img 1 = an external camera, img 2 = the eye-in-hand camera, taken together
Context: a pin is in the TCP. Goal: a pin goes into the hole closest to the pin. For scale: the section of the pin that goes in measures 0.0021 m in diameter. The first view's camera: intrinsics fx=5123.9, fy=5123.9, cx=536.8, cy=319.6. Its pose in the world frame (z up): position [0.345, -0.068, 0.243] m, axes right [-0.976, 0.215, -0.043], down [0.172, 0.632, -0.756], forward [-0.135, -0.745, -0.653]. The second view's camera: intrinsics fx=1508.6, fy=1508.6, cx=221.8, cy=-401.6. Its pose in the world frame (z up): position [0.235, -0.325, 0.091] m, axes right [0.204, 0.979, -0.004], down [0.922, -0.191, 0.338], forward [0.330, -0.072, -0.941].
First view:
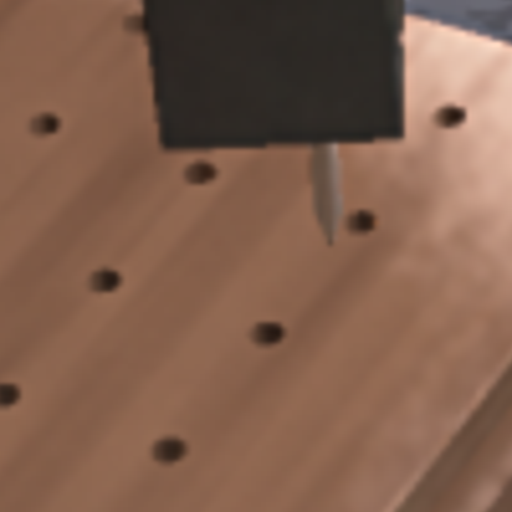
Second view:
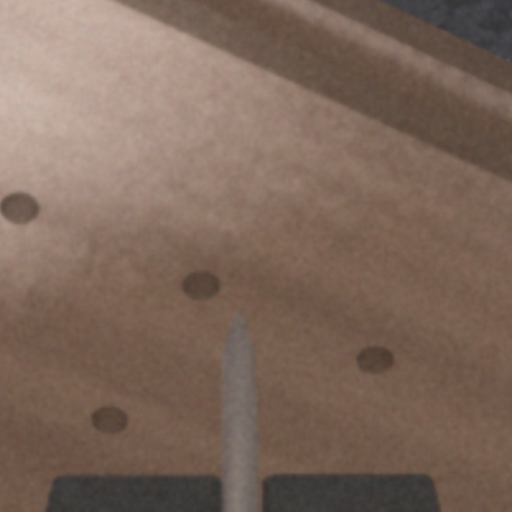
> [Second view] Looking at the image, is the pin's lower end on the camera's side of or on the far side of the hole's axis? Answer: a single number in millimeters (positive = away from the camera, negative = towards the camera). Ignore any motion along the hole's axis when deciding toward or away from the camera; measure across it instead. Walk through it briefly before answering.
The second view: tip at x=238, y=312, hole at x=201, y=286
The first view: tip at x=330, y=244, hole at x=359, y=222
Let g be the gap along the axis, d the offset away from the second view's camera, and s the offset to the right in the second view
s ≈ 2.4 mm
In the second view it looks 1.5 mm out along the axis: 0.7 g + 0.72 d - 0.01 s = 1.5
In the first view it looks -2.2 mm across the axis (right is positive): -1.0 d - 0.07 s = -2.2
Solving: g = 0.1 mm, d = 2.0 mm
Answer: 2.0
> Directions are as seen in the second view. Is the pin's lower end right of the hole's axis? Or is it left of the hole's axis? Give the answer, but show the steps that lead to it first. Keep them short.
Tip at x=238, y=312, hole at x=201, y=286
Gap along the axis ≈ 0.2 mm
Pushed straight in, it lands at x=238, y=310
Its miss has a component of 37.4 px right
Scale that way ≈ 15.42 px/mm
Offset = 37.4 / 15.42 = 2.4 mm
Answer: right
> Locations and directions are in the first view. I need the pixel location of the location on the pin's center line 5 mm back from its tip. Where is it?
x=326, y=188
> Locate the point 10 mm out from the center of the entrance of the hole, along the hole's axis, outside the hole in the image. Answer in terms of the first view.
x=350, y=110
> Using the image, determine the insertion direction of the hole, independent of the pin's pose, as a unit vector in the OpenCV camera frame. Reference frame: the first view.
[0.04, 0.76, 0.65]
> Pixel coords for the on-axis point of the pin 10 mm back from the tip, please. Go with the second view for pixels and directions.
x=240, y=443
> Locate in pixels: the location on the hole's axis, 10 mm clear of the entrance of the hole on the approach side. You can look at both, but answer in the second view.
x=198, y=417
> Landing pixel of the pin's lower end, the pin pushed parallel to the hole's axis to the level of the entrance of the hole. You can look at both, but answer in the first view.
x=330, y=245
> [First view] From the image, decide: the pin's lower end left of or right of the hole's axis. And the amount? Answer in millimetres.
left, 2.2 mm
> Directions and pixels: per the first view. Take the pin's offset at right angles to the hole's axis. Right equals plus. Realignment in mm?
2.2 mm
